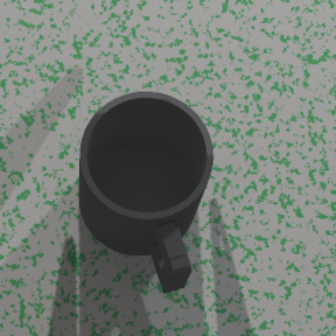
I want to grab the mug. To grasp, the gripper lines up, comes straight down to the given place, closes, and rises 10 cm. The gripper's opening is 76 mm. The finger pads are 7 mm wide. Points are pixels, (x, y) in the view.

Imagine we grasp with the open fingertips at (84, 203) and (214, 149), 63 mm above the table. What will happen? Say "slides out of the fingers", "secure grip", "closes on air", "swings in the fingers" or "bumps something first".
secure grip
